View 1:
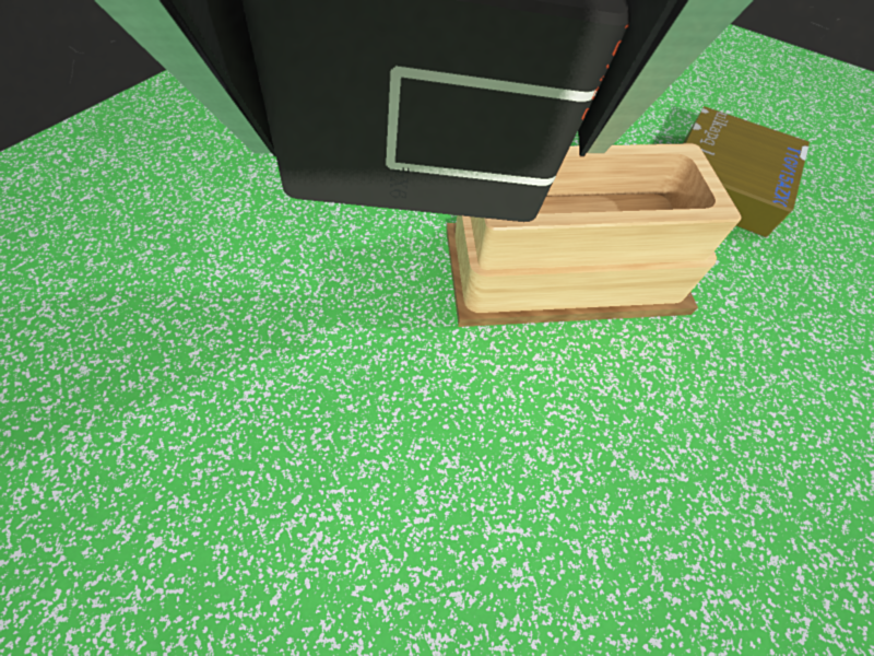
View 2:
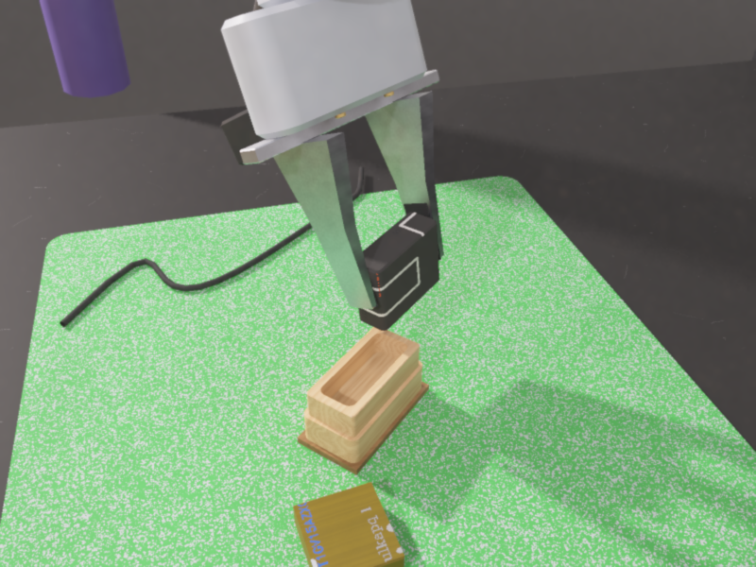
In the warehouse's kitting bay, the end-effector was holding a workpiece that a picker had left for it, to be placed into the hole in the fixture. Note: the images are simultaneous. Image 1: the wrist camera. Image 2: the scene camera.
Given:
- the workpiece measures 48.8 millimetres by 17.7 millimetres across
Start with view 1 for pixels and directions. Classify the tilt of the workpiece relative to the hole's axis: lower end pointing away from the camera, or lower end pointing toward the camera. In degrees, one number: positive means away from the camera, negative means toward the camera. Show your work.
Lower end at [414, 180]
30 mm back along its center line: [435, 18]
If it were straight, that would be at [414, 11]
The difference has a component of 2.9 px toward the camera
At about 3.76 px/mm, that's 2.9 / 3.76 = 0.8 mm
Its tail end leans asin(0.8 / 30) = 2° that way, so its lower end points away from the camera
Answer: 2
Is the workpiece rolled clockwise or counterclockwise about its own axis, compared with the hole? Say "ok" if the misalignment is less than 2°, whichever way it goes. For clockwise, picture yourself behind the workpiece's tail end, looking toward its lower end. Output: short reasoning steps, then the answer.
Across its lower end, its midline runs from [293, 167] to [529, 193]
Matched to the hole, that would run from [292, 174] to [527, 186]
So it's rolled about 5° clockwise
Answer: Clockwise
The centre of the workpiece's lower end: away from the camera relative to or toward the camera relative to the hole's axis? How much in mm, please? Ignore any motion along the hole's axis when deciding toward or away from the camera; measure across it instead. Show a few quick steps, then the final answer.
View 1: lower end at [414, 180], hole at [602, 182]
View 2: lower end at [400, 299], hole at [365, 367]
Let g be the gap along the axis, d the offset away from view 1's camera, and s the offset to the right in view 1
s ≈ -38.9 mm
In view 1 it looks -10.8 mm out along the axis: 0.8 g + 0.59 d + 0.13 s = -10.8
In view 2 it looks 34.5 mm out along the axis: 0.72 g - 0.56 d - 0.41 s = 34.5
Solving: g = 8.9 mm, d = -21.7 mm
Answer: Toward, 21.7 mm
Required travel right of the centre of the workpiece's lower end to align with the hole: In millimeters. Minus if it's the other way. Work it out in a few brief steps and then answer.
Lower end at [414, 180], hole at [602, 182]
Gap along the axis ≈ 8.7 mm
Pushed straight in, it lands at [414, 213]
Its miss has a component of 174.8 px left
Scale that way ≈ 4.5 px/mm
Offset = 174.8 / 4.5 = 38.8 mm
Answer: 38.8
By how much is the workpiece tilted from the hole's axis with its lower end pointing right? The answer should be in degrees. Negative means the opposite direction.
-6
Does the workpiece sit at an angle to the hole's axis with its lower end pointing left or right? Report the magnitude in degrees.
Left, 6°
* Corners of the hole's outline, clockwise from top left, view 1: [489, 157], [689, 153], [721, 208], [502, 215]
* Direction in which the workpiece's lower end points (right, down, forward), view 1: [-0.14, 0.47, 0.87]
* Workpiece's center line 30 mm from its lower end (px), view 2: [396, 252]
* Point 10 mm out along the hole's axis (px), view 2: [365, 352]
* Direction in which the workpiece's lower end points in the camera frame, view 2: [0.10, 0.76, 0.64]
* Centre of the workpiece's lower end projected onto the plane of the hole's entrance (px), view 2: [400, 312]
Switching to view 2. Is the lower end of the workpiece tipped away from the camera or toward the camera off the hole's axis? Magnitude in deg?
Away, 3°
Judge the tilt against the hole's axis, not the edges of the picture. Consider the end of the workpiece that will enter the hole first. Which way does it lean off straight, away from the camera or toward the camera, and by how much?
Away from the camera, 3°
